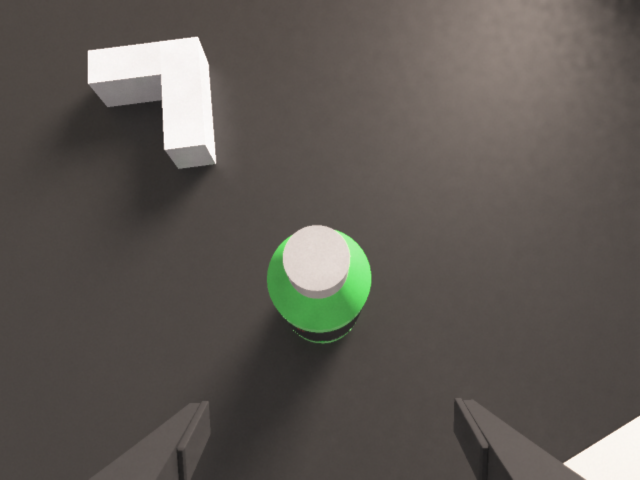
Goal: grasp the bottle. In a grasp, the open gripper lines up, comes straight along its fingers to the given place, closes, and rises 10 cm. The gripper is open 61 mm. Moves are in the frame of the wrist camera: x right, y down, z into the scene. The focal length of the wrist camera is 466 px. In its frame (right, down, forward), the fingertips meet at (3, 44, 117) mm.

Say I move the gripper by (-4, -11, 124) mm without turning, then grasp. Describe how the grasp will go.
It's held firmly, and lifts cleanly.

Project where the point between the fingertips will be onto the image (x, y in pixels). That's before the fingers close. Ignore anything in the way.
(318, 303)

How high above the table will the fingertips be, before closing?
81 mm

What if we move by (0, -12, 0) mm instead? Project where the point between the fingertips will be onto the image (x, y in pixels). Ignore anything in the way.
(331, 367)

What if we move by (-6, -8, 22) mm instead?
(309, 360)

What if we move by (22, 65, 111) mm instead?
(370, 463)

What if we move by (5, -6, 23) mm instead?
(344, 366)

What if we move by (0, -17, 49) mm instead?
(327, 316)

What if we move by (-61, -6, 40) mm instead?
(147, 354)
